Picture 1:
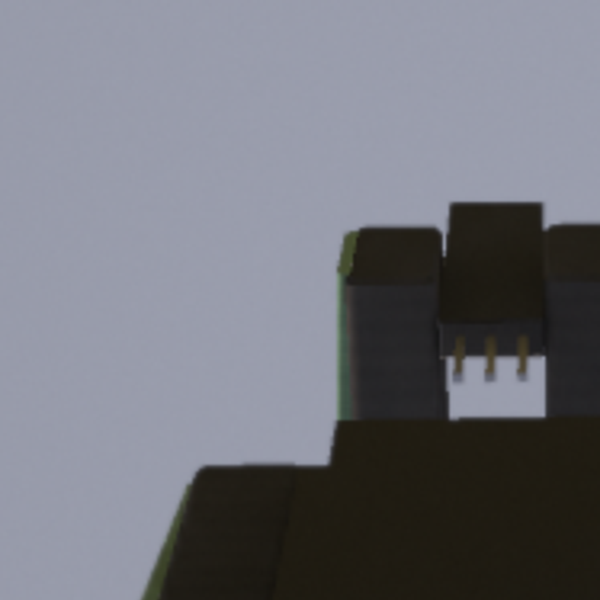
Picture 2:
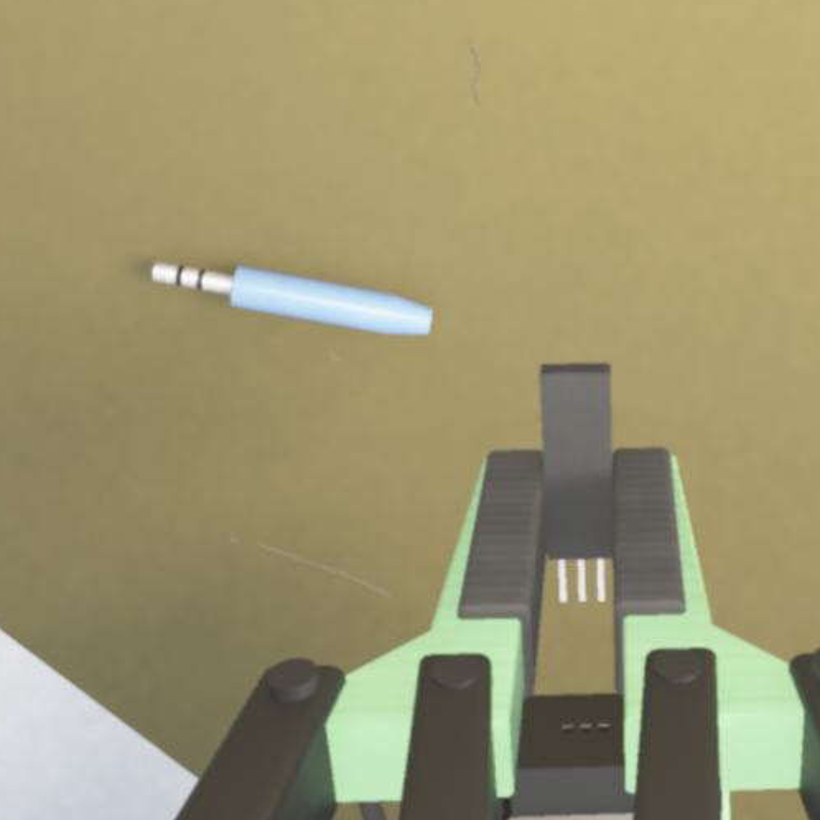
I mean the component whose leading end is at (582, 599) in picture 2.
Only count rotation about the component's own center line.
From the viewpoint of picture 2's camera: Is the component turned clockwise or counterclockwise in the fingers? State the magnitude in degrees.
0°
